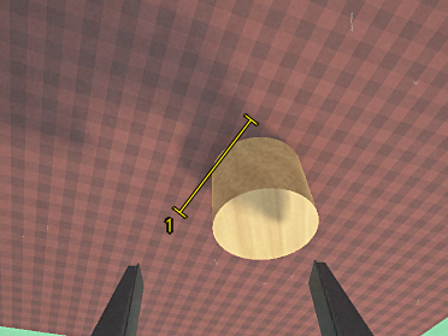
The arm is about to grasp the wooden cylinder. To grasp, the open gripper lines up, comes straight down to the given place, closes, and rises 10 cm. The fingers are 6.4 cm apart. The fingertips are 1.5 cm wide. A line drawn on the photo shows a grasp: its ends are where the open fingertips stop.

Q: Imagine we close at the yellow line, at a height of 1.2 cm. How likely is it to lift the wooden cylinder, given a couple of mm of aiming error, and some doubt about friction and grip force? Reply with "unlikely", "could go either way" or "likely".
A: unlikely
